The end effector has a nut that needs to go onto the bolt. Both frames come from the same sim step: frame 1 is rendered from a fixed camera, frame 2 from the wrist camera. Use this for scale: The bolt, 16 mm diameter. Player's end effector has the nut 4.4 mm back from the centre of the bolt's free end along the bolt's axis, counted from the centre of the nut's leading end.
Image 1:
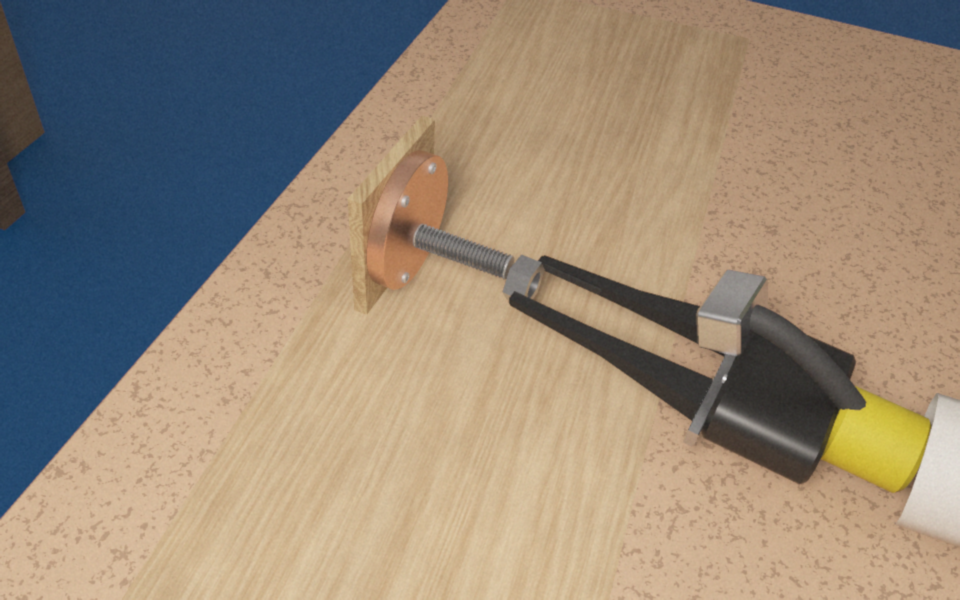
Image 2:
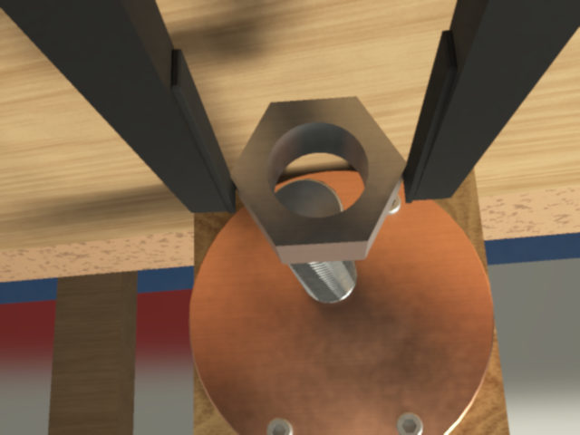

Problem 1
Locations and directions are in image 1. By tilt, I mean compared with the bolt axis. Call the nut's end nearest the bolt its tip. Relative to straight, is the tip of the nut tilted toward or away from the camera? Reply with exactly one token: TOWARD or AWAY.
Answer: AWAY
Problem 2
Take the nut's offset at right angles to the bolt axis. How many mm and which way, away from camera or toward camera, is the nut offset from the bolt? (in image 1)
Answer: 1 mm toward the camera.
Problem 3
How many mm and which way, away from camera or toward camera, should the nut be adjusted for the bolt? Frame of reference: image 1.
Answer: 1 mm away from the camera.
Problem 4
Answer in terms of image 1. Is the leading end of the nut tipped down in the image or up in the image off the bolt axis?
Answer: Up
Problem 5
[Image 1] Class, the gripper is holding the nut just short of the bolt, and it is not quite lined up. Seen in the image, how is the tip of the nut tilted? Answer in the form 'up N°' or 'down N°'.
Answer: up 3.0°
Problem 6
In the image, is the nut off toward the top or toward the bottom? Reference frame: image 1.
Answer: Bottom
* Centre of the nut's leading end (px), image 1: x=513, y=276
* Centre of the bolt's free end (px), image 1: x=509, y=267
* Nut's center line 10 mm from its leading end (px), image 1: x=528, y=283
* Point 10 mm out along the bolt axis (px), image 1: x=524, y=273
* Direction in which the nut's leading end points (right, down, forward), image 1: [-0.88, -0.38, 0.29]
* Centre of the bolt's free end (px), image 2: x=303, y=215
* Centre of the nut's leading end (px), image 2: x=319, y=195
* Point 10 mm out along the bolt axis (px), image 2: x=296, y=199
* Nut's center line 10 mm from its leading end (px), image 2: x=317, y=176
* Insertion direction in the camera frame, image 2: [0.14, 0.28, 0.95]
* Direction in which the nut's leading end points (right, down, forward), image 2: [0.07, 0.29, 0.96]
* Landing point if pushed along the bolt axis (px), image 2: x=321, y=202
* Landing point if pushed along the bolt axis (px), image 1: x=506, y=274
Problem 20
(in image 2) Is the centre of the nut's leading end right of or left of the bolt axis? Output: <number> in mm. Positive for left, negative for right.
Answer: -4
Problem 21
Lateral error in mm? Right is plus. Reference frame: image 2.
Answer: 4 mm
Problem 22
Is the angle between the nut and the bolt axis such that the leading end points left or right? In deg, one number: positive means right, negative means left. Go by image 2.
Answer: -3.8
